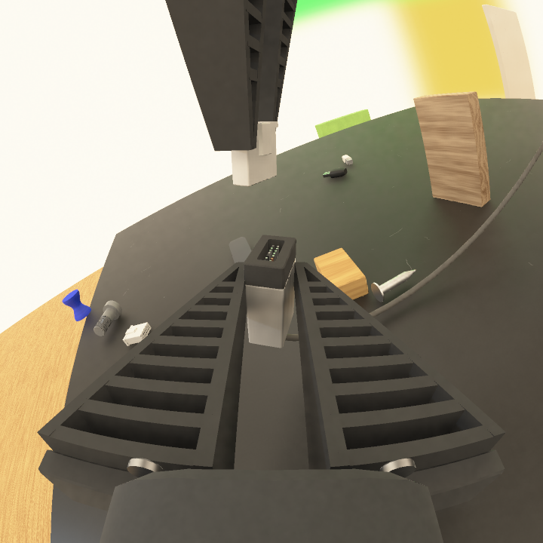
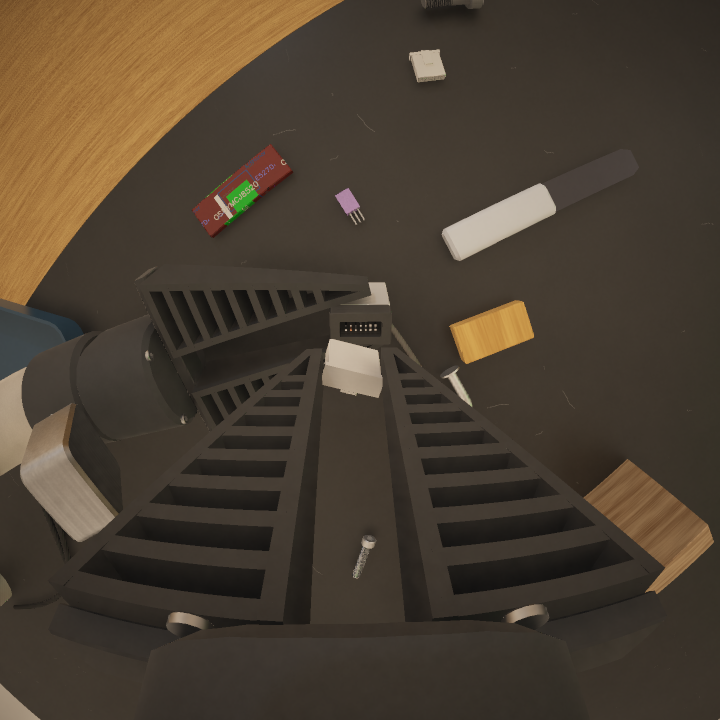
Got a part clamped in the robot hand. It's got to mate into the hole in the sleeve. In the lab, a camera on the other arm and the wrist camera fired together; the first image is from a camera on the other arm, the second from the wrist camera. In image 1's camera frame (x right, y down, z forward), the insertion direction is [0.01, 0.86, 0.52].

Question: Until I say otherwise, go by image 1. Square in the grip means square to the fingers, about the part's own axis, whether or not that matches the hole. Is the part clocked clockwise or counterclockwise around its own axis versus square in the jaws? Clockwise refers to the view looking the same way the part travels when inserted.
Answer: Clockwise
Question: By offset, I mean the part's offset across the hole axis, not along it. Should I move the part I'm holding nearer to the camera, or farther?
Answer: I should move it farther.
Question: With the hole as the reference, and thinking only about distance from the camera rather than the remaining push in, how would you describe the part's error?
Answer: Closer to the camera than the target
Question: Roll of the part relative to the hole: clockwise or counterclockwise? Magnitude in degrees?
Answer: Clockwise, 17°
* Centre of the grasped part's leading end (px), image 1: (256, 180)
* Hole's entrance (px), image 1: (271, 249)
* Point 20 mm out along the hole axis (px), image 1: (271, 197)
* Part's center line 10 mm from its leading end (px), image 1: (254, 150)
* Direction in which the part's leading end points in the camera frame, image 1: [0.03, 0.87, 0.50]
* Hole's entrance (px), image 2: (360, 329)
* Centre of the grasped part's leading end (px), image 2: (351, 352)
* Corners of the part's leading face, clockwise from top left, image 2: (330, 338), (378, 350), (372, 366), (325, 354)
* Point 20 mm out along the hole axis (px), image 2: (361, 353)
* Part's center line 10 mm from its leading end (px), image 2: (352, 366)
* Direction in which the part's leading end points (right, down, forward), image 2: [-0.03, -0.48, 0.88]
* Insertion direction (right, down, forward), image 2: [-0.01, -0.50, 0.87]
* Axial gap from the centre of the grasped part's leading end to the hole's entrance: 26.8 mm
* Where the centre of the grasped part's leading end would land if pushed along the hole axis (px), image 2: (352, 320)
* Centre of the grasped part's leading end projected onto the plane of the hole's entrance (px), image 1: (258, 252)
